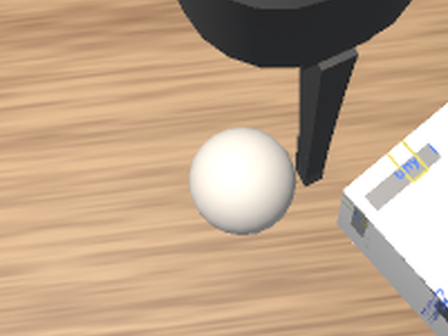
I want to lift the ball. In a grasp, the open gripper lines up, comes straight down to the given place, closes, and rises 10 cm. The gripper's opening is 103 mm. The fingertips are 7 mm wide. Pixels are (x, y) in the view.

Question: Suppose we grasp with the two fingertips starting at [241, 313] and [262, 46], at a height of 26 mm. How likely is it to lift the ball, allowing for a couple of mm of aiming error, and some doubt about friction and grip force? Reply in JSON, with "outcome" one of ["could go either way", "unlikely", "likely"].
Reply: {"outcome": "could go either way"}
